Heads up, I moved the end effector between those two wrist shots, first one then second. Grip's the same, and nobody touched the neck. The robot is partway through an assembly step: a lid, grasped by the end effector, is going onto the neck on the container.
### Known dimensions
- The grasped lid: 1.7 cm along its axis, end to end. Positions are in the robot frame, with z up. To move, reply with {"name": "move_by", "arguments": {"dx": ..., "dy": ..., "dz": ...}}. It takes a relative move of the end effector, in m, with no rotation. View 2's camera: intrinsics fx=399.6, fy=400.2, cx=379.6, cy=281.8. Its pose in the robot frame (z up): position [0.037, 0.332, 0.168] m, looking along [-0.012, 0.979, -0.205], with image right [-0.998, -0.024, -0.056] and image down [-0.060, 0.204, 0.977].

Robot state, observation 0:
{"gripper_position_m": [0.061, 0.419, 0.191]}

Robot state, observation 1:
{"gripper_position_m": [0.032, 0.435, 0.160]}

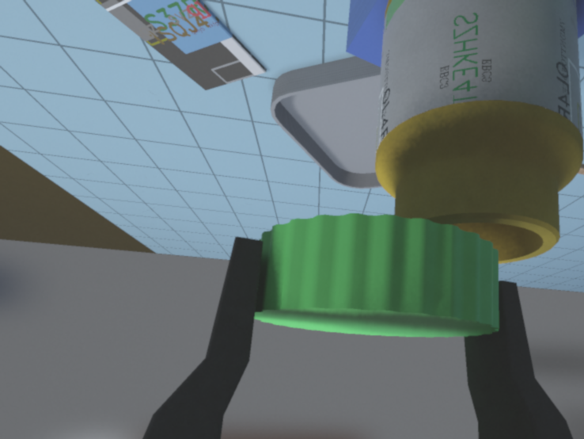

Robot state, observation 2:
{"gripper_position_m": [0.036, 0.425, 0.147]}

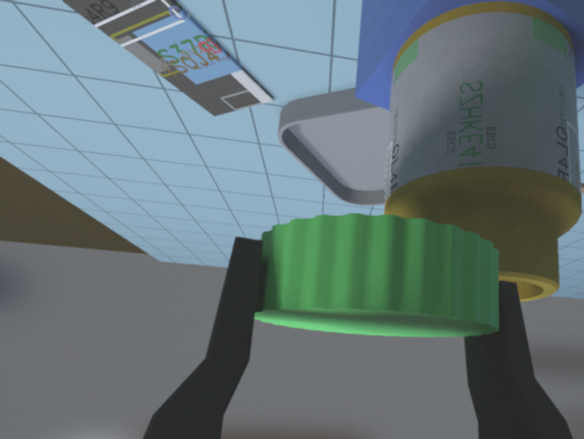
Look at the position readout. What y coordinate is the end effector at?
0.425 m
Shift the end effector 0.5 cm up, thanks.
{"name": "move_by", "arguments": {"dx": 0.000, "dy": 0.000, "dz": 0.005}}
